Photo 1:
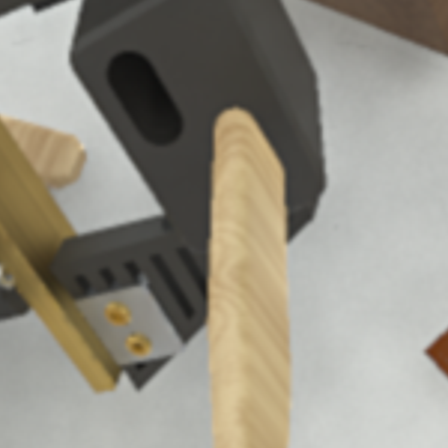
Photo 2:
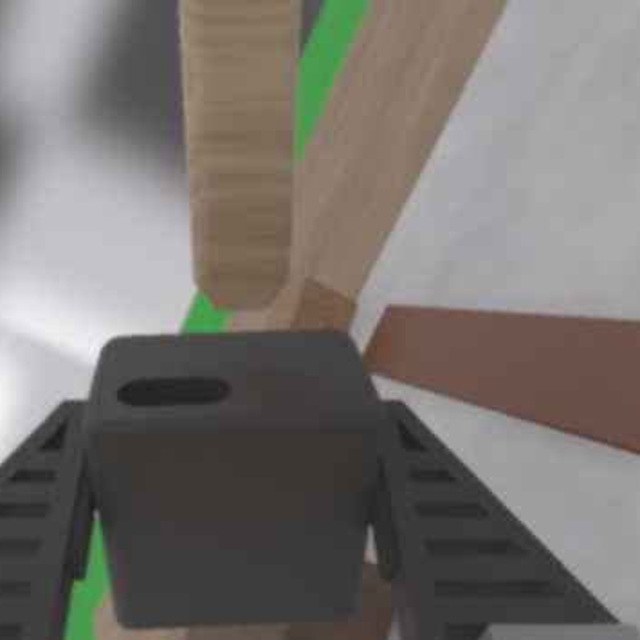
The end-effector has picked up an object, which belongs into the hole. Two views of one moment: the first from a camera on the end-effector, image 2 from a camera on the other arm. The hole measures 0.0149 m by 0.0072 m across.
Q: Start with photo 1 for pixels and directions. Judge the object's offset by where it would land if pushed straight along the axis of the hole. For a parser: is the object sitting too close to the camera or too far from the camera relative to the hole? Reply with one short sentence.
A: It is too far from the camera.

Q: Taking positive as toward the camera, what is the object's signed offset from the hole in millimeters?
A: -1.1 mm

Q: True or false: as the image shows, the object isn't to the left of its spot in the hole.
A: True

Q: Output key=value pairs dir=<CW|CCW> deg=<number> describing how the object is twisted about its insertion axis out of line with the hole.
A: dir=CCW deg=3

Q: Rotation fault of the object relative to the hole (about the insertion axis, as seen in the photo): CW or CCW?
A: CCW

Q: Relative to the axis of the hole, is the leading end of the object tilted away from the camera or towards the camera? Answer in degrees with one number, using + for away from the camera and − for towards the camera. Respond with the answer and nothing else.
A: 0
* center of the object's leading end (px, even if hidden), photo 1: [249, 138]
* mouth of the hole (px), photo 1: [145, 99]
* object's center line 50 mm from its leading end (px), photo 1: [250, 347]
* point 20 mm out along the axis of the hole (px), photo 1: [137, 168]
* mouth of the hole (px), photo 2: [173, 391]
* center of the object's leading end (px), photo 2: [242, 306]
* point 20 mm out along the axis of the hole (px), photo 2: [162, 236]
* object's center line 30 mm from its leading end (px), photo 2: [240, 59]
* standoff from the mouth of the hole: 6.1 mm
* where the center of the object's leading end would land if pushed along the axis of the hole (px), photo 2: [242, 346]
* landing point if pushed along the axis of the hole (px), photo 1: [249, 118]

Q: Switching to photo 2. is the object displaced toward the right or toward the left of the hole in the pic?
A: toward the right

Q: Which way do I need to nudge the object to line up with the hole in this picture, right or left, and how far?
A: Left, 9.5 mm
